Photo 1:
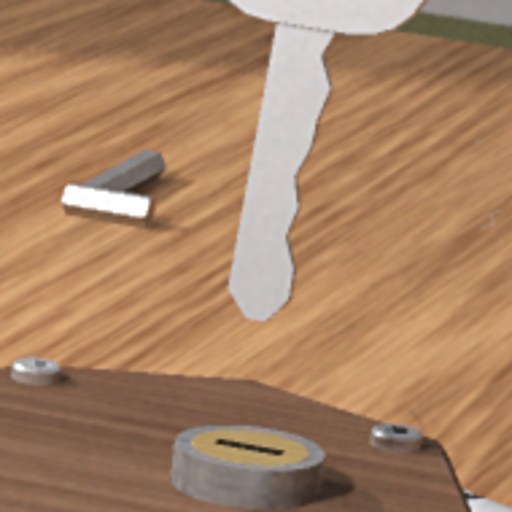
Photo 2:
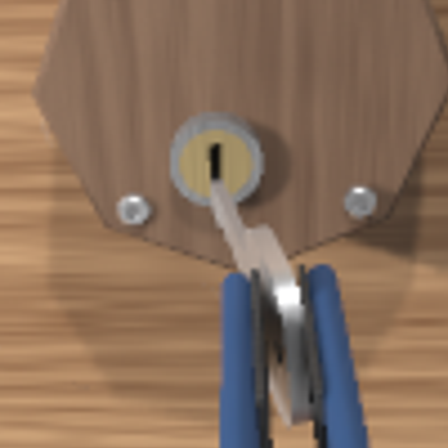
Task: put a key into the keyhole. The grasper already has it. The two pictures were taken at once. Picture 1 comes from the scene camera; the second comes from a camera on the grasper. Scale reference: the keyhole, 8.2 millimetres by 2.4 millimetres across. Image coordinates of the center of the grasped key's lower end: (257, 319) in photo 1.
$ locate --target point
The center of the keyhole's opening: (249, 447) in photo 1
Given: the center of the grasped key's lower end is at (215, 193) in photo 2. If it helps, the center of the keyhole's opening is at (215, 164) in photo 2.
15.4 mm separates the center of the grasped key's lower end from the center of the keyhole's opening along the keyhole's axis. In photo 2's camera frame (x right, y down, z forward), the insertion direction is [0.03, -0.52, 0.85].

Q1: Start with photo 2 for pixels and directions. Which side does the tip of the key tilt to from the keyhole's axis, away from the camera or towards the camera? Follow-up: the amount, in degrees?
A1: 0 degrees
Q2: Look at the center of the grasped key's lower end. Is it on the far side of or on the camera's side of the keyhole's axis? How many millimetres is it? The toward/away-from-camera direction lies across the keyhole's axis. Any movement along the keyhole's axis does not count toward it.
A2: 0.9 mm to the camera's side
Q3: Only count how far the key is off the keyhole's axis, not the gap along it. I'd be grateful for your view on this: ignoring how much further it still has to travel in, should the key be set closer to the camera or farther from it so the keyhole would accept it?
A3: farther
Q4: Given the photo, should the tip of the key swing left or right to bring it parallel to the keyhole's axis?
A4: right
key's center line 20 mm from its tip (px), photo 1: (289, 148)
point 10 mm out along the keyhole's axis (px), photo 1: (259, 365)
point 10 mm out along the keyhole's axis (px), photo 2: (215, 186)
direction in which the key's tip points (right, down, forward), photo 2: [-0.17, -0.52, 0.84]
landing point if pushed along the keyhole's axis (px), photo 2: (216, 160)
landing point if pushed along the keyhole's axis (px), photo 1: (242, 446)
